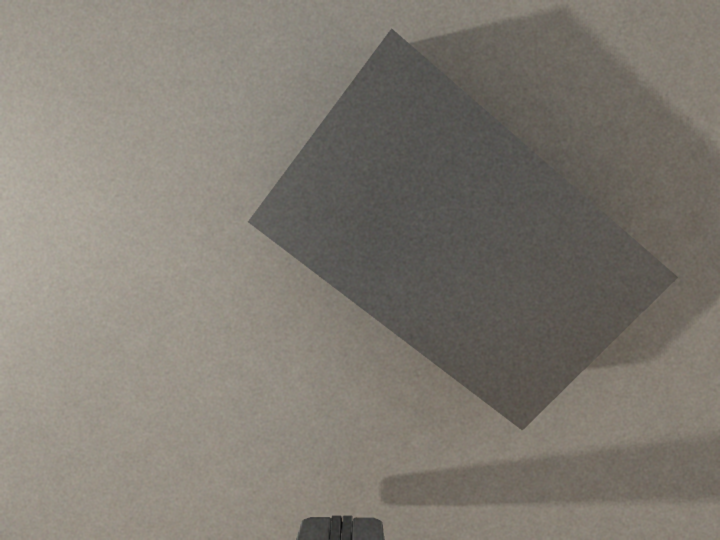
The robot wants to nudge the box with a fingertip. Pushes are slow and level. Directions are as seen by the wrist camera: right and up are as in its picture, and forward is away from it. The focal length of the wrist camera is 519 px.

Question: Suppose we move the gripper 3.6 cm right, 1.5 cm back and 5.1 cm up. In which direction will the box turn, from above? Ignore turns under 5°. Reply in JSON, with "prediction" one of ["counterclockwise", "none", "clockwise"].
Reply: {"prediction": "counterclockwise"}
